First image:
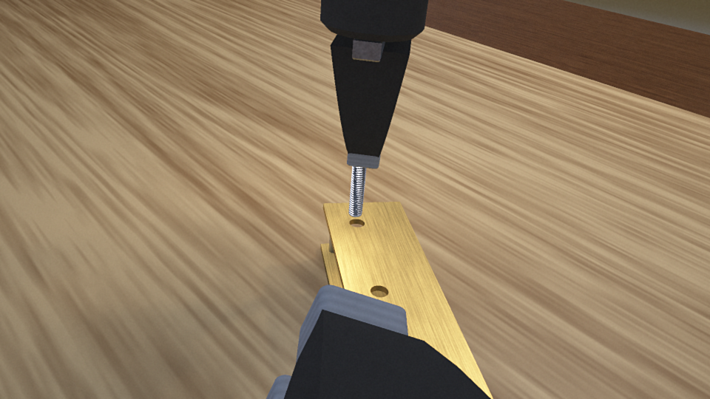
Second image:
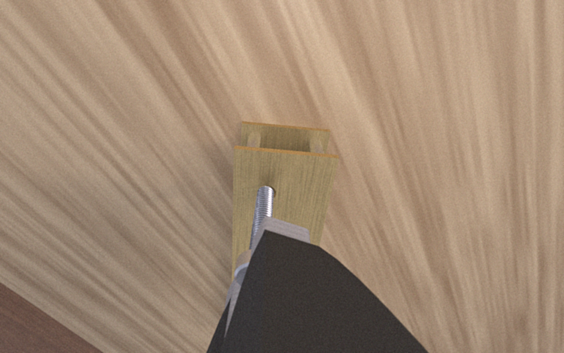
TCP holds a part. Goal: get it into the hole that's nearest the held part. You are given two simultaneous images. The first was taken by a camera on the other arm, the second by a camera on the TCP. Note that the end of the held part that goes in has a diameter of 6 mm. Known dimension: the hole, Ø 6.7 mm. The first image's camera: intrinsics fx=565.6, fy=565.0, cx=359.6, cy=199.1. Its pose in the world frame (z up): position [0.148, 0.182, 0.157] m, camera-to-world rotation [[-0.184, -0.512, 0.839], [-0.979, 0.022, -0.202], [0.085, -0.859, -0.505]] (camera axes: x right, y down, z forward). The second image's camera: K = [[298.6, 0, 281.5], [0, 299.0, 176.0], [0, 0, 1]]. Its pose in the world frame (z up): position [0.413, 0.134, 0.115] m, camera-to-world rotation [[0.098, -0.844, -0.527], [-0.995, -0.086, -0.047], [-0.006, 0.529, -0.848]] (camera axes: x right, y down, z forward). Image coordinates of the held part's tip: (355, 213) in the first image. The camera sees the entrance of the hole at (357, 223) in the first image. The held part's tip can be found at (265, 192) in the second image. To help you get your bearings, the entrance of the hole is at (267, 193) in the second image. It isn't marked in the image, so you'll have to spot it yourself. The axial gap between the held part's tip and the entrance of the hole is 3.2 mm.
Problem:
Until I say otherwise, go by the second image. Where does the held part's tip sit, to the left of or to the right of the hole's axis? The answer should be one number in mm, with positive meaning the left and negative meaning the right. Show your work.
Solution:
Tip at (265, 192), hole at (267, 193)
Gap along the axis ≈ 3.2 mm
Pushed straight in, it lands at (266, 187)
Its miss has a component of 1.6 px to the left
Scale that way ≈ 2.73 px/mm
Offset = 1.6 / 2.73 = 0.6 mm
Answer: 0.6
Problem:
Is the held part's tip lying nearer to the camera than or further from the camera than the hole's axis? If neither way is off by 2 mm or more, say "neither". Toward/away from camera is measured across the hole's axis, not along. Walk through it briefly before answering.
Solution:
The second image: tip at (265, 192), hole at (267, 193)
The first image: tip at (355, 213), hole at (357, 223)
Let g be the gap along the axis, d the offset away from the second image's camera, and s the offset to the right in the second image
s ≈ -0.6 mm
In the second image it looks -0.2 mm out along the axis: 0.58 g + 0.82 d = -0.2
In the first image it looks 3.9 mm out along the axis: 0.84 g - 0.53 d + 0.13 s = 3.9
Solving: g = 3.2 mm, d = -2.5 mm
Answer: Nearer
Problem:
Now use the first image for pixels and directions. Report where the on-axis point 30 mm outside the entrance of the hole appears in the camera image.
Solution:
(363, 161)
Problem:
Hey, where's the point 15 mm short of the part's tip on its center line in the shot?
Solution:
(357, 184)
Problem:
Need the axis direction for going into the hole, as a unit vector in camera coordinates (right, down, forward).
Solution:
[-0.09, 0.86, 0.51]
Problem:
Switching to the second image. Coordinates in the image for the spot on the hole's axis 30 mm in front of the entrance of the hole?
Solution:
(262, 254)
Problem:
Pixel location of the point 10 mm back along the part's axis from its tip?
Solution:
(263, 210)
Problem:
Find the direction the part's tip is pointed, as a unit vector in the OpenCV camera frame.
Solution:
[0.02, -0.55, 0.83]
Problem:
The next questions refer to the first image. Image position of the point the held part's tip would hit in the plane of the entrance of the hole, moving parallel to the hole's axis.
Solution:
(354, 219)
